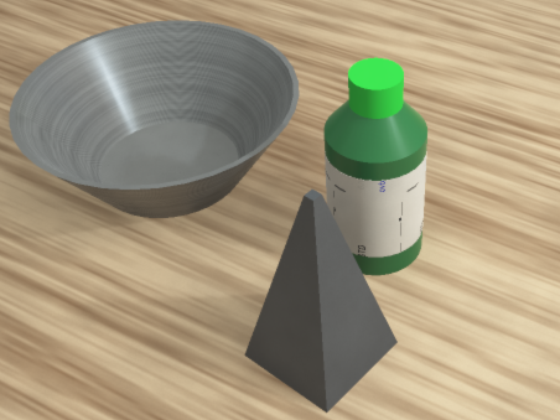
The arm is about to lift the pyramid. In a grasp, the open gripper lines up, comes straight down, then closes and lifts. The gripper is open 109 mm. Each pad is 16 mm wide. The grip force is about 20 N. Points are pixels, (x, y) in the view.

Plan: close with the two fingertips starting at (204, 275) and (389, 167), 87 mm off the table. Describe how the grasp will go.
It's held firmly, and lifts cleanly.
